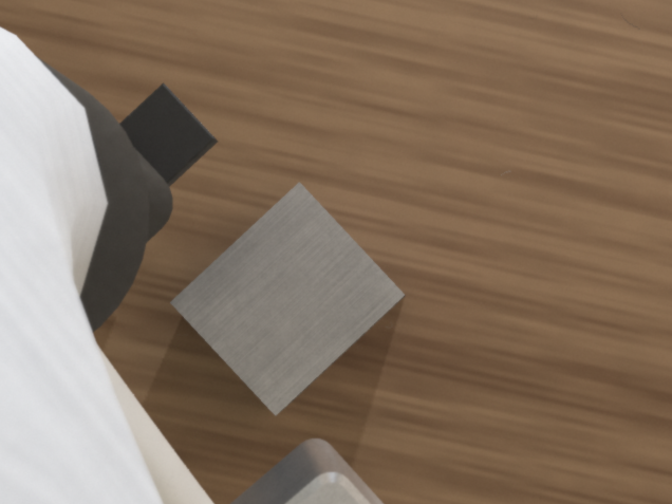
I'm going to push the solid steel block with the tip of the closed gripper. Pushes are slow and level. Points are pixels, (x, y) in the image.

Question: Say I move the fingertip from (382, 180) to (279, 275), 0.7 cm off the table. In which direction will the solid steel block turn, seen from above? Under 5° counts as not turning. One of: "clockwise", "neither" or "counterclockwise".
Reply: counterclockwise
